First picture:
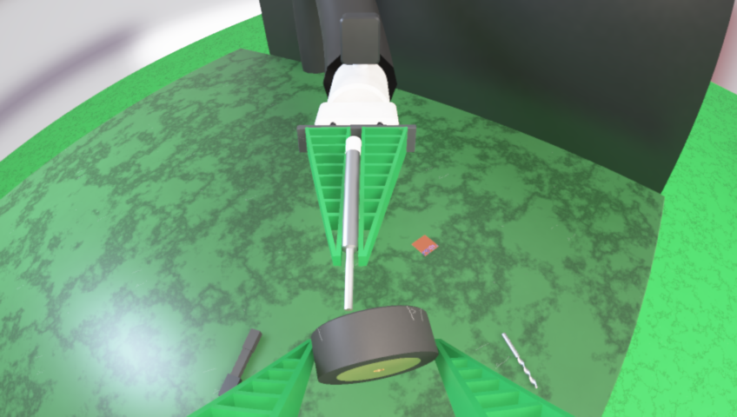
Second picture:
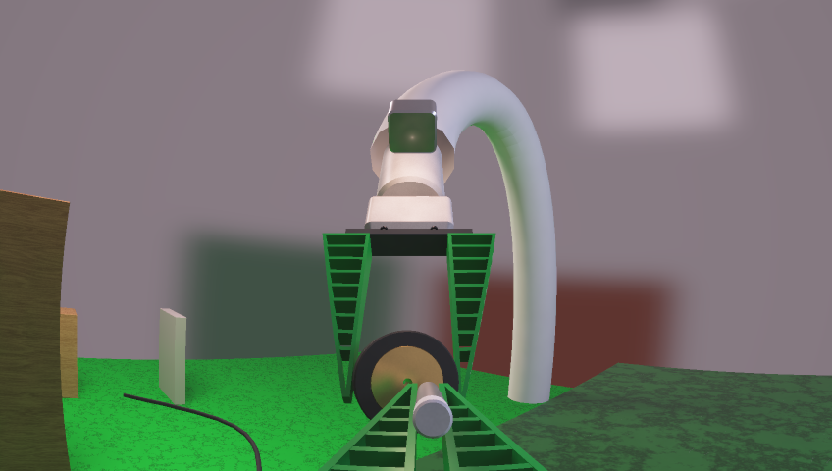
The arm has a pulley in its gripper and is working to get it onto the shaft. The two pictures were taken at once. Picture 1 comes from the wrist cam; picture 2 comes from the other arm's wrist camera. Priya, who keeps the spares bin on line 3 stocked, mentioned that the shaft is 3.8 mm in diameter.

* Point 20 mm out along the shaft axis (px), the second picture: [426, 383]
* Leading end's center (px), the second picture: [407, 382]

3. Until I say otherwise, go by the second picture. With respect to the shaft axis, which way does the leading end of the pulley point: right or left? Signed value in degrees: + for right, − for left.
11.5

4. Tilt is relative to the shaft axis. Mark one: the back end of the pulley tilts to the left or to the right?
left
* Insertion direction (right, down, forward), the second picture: [0.00, -0.28, -0.96]
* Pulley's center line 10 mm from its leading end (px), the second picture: [404, 381]
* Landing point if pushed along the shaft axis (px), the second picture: [407, 383]
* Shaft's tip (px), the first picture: [348, 309]
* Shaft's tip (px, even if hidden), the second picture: [427, 386]
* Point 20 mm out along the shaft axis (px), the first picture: [347, 353]
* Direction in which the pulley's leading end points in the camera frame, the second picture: [0.20, -0.28, -0.94]
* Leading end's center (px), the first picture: [369, 327]
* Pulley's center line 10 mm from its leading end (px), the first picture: [374, 349]

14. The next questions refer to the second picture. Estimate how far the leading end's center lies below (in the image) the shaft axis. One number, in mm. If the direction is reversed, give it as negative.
-1.3

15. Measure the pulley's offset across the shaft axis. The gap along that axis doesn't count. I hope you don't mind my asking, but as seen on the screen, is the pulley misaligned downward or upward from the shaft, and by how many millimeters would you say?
Upward, 1.3 mm

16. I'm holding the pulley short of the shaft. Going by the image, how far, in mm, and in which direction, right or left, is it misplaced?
9.2 mm, left

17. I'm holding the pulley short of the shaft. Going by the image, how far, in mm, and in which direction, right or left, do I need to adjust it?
9.2 mm, right
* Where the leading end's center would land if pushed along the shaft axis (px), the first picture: [369, 308]

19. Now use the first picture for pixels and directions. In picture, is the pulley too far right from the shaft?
Yes

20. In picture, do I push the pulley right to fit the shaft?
No

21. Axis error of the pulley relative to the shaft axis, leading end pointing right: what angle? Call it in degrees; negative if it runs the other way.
-11.5

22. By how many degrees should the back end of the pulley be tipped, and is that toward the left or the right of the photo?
11.5°, toward the left.

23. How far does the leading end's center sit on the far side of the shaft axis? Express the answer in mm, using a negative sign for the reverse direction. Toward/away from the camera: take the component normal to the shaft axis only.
-1.5
